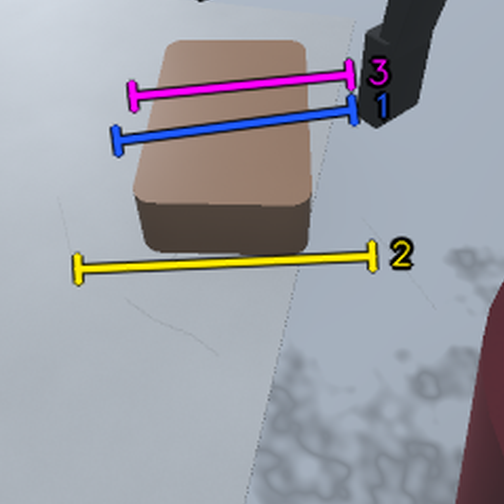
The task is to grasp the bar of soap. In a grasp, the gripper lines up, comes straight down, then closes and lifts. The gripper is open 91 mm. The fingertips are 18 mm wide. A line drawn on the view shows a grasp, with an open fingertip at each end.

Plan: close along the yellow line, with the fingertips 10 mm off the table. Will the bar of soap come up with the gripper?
No
